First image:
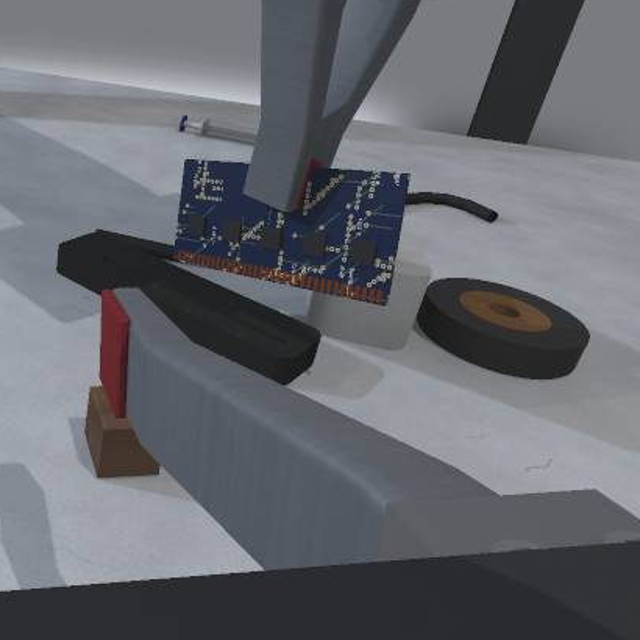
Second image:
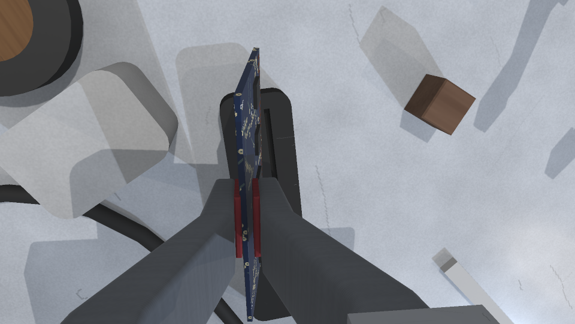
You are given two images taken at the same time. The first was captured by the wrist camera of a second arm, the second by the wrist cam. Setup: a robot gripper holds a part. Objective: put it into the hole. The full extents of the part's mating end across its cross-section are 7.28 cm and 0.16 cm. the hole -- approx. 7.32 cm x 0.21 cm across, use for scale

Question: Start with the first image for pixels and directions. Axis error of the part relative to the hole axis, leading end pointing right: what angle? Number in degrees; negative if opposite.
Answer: +5

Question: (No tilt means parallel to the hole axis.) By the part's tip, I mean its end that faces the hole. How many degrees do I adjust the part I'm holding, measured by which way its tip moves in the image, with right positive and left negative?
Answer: -5°

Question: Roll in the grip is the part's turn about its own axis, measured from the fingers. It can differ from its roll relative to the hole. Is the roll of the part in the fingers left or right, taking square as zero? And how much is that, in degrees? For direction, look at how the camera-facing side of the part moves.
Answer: Right, 1°

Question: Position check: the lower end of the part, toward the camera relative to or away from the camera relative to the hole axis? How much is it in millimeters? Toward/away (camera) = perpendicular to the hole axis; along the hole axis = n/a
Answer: Toward, 6 mm

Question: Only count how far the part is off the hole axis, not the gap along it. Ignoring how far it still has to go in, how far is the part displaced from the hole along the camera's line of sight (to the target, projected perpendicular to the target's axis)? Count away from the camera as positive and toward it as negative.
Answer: -6 mm

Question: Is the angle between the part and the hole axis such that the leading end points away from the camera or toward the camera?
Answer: Toward

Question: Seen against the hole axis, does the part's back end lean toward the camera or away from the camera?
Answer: Away

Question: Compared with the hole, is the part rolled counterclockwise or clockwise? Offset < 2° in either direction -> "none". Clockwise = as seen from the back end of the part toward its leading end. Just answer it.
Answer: Clockwise

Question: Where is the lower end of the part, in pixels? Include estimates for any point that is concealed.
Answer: (266, 280)

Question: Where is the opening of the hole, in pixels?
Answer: (185, 295)

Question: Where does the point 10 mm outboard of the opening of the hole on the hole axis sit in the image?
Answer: (190, 268)

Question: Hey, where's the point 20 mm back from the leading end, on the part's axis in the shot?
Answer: (275, 215)

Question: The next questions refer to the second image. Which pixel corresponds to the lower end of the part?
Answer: (259, 158)

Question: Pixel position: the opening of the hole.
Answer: (277, 202)

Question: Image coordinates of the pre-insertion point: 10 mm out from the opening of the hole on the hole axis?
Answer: (281, 213)

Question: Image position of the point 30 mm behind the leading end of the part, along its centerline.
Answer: (247, 218)

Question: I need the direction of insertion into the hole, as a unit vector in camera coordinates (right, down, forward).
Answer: [-0.16, -0.33, 0.93]

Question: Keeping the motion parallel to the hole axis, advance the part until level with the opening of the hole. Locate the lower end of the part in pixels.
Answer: (255, 146)

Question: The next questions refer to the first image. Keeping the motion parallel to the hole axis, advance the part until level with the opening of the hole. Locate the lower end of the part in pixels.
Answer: (256, 319)
